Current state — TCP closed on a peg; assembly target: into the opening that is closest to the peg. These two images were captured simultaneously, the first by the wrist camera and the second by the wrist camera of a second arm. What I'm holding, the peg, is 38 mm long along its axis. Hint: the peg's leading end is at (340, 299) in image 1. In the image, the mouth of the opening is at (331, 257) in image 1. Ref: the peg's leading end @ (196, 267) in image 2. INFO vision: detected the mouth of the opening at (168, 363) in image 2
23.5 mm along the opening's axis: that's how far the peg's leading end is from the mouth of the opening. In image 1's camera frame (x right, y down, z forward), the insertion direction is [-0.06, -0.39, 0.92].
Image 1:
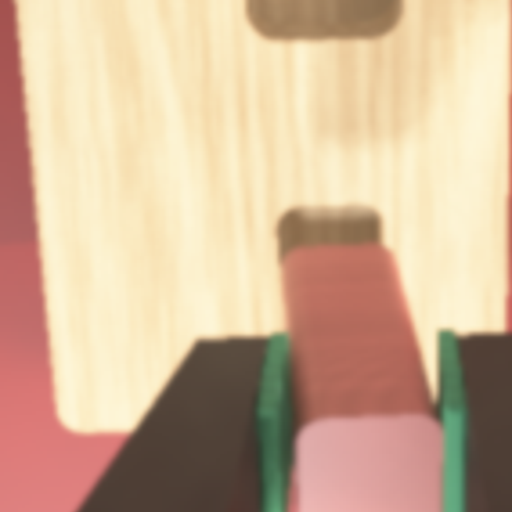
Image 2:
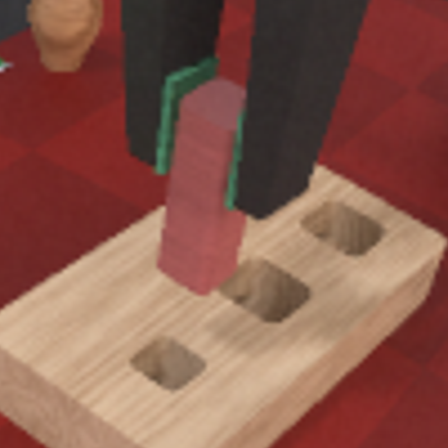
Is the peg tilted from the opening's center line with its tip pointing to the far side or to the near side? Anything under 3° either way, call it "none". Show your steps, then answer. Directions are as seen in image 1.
Tip at (340, 299)
30 mm back along its center line: (363, 437)
If it were straight, that would be at (356, 415)
The difference has a component of 23.4 px to the far side
At about 10.57 px/mm, that's 23.4 / 10.57 = 2.2 mm
Its back end leans asin(2.2 / 30) = 4° that way, so its tip points to the near side
Final answer: Near side
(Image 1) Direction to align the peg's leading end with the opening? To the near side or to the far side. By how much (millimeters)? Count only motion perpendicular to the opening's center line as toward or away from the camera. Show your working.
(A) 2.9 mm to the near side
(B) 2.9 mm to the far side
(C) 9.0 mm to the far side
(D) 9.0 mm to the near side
Image 1: tip at (340, 299), opening at (331, 257)
Image 2: tip at (196, 267), opening at (168, 363)
Let g be the gap along the axis, d the offset away from image 1's camera, and s the offset to the right in image 1
s ≈ 0.4 mm
In image 1 it looks 4.5 mm out along the axis: 0.31 g + 0.95 d = 4.5
In image 2 it looks 18.8 mm out along the axis: 0.73 g - 0.62 d - 0.28 s = 18.8
Solving: g = 23.4 mm, d = -2.9 mm
Final answer: B
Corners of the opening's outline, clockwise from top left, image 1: (275, 206), (384, 203), (385, 305), (279, 309)
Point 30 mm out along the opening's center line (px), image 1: (343, 349)
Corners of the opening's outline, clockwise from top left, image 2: (124, 361), (163, 332), (211, 364), (173, 395)
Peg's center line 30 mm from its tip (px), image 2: (219, 140)
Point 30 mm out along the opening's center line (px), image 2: (192, 246)
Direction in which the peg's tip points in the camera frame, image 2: [-0.03, 0.60, 0.80]
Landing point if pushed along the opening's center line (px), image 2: (177, 356)
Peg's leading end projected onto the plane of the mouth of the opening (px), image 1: (331, 233)
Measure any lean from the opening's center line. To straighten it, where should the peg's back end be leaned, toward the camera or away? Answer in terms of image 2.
It should be leaned away from the camera.
